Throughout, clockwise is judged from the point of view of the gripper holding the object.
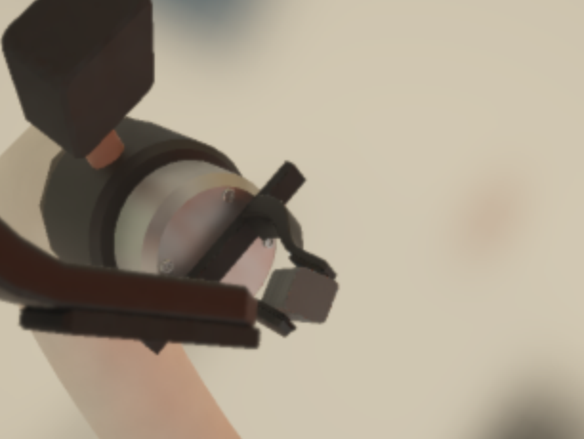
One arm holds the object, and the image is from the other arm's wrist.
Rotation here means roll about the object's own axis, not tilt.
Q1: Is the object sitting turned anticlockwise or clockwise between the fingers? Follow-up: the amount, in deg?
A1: clockwise, 18°
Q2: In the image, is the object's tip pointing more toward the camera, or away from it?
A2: toward
